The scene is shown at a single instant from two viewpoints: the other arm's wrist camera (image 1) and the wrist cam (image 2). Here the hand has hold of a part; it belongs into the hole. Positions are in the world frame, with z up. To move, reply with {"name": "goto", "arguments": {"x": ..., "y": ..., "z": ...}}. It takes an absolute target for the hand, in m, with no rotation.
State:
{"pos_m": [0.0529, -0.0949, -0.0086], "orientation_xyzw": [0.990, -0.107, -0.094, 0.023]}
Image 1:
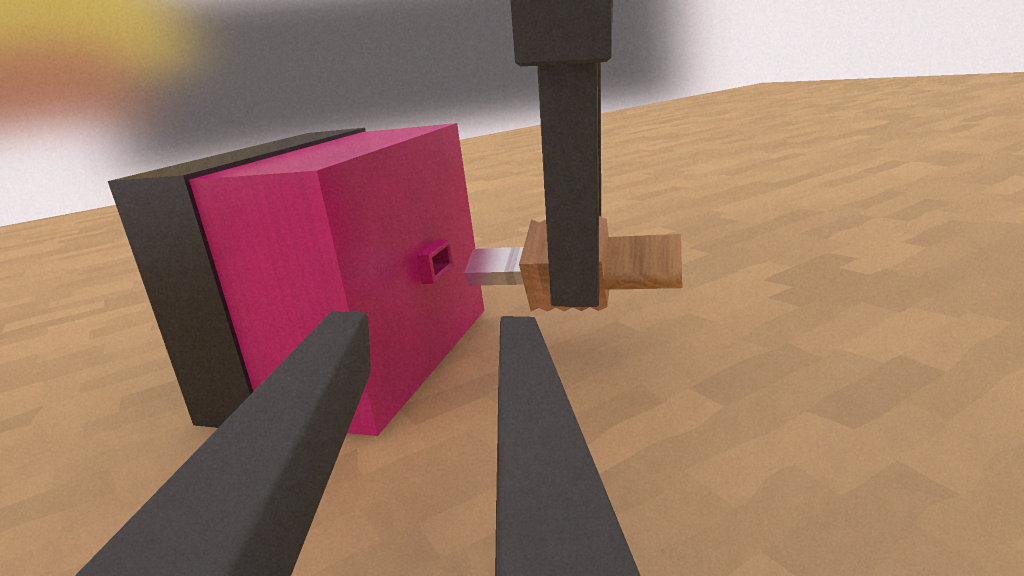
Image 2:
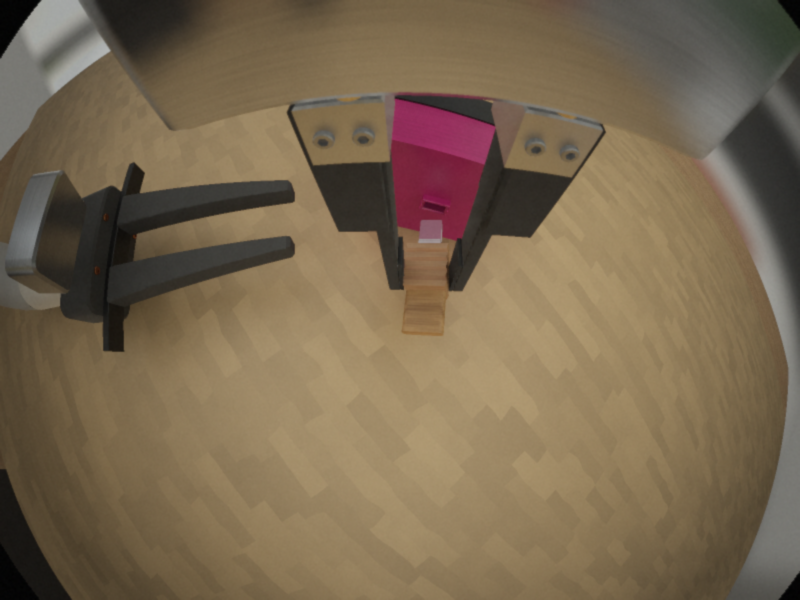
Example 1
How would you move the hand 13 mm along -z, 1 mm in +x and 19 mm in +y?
{"name": "goto", "arguments": {"x": 0.0539, "y": -0.0759, "z": -0.0216}}
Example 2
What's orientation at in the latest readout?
[0.990, -0.107, -0.094, 0.023]
